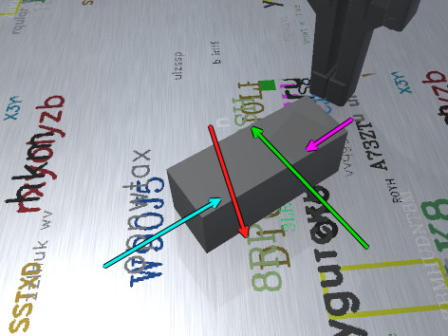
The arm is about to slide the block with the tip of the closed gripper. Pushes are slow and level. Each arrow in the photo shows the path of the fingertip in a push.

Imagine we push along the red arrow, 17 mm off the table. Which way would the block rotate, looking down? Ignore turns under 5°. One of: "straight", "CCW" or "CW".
CCW
